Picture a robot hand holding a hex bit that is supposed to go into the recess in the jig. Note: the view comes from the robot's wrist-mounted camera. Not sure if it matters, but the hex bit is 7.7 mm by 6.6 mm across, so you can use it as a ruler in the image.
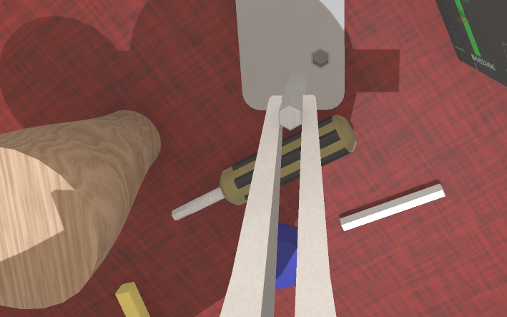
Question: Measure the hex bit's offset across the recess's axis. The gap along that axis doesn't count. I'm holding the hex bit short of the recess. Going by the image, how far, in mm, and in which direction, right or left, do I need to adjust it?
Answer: 8.4 mm, right
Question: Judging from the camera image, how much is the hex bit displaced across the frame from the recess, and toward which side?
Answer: 8.4 mm toward the left
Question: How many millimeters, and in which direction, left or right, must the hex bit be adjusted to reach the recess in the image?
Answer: 8.4 mm, right
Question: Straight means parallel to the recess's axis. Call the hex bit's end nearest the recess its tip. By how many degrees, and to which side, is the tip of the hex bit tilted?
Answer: 2° to the left
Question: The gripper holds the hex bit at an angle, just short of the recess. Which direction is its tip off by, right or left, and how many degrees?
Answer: Left, 2 degrees
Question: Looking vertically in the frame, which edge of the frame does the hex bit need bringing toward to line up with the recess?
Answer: The top edge
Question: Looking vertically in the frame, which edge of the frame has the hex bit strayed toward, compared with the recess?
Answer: The bottom edge
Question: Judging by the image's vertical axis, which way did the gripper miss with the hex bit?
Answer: Down
